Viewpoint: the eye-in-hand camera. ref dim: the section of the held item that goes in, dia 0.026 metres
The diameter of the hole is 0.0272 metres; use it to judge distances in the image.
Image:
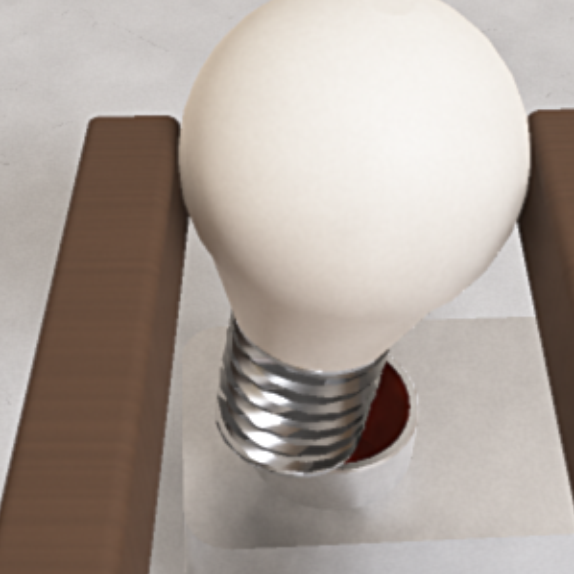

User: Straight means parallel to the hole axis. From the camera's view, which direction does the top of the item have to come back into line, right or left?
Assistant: Left
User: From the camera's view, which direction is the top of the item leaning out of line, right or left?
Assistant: Right
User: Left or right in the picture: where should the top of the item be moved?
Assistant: Left
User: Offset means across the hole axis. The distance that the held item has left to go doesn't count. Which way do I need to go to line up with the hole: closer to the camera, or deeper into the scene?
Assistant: Deeper into the scene.
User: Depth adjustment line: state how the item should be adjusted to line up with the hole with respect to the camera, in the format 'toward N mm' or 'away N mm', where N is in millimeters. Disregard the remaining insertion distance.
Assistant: away 7.6 mm
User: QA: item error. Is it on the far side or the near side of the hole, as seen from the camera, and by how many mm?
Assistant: Near side, 7.6 mm
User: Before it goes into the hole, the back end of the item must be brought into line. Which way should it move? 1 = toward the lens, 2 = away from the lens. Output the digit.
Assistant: 1
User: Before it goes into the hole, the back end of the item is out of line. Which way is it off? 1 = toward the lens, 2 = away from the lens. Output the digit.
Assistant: 2
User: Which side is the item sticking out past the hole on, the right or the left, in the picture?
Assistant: left
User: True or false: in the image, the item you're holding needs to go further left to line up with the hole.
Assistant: False
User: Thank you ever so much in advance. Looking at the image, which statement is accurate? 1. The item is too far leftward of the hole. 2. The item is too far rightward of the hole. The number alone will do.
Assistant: 1
